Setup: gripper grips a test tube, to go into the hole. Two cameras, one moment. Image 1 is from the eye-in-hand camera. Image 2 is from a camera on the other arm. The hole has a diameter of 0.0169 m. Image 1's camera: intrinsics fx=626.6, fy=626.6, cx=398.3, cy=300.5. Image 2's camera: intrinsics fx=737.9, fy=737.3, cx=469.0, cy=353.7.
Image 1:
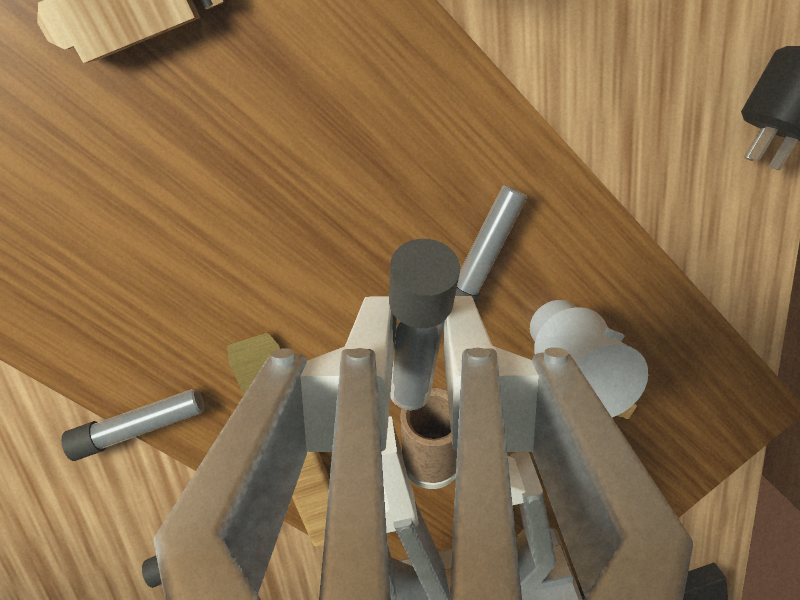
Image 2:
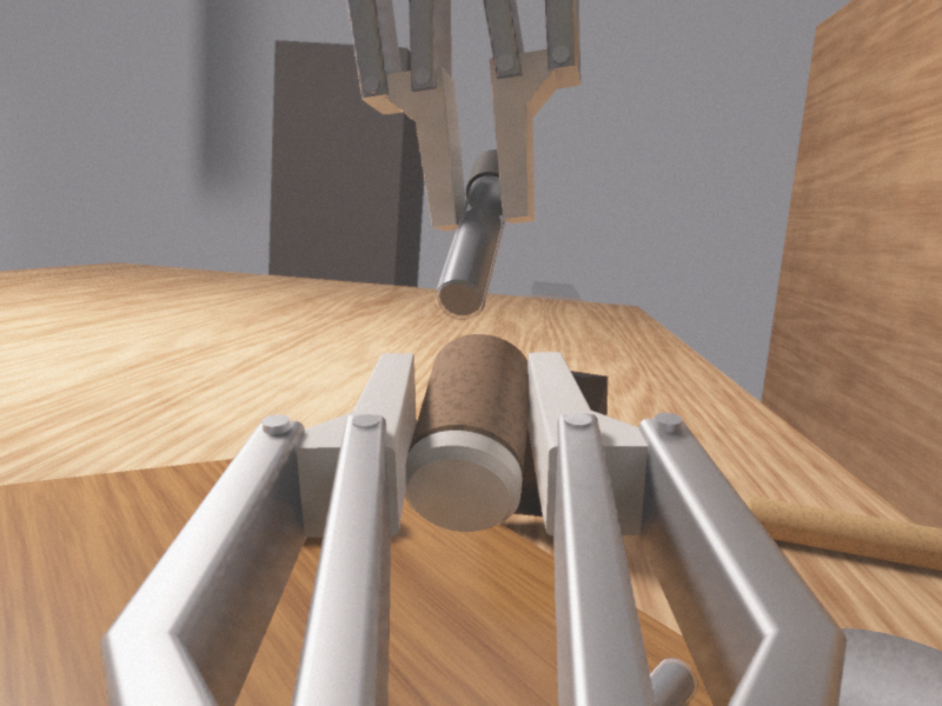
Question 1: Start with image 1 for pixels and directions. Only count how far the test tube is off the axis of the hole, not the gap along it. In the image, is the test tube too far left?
Yes
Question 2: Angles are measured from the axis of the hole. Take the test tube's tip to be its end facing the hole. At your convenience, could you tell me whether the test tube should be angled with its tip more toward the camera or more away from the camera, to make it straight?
Toward
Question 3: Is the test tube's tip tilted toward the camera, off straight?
No.
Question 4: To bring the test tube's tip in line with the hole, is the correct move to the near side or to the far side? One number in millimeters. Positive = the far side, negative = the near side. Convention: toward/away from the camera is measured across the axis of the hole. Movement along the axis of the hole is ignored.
+5.5
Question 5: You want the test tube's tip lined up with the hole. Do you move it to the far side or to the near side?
far side
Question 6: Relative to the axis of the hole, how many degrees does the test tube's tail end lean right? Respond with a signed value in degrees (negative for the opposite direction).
+3.6
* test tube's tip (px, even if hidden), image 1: [409, 392]
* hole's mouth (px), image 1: [433, 415]
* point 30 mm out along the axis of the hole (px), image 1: [435, 368]
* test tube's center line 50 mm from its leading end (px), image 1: [420, 307]
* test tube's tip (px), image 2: [459, 302]
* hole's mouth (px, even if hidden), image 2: [482, 374]
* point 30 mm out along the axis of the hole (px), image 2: [495, 305]
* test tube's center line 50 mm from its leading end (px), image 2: [488, 200]
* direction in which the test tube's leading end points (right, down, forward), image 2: [-0.17, 0.67, -0.72]
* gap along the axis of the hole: 24.4 mm
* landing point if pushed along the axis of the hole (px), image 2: [444, 358]
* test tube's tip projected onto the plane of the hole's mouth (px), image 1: [410, 428]
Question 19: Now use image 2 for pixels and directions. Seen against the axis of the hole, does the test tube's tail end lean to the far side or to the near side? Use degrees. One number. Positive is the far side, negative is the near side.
-7.4
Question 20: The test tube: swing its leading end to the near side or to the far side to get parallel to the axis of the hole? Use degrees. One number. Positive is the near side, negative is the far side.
+7.4
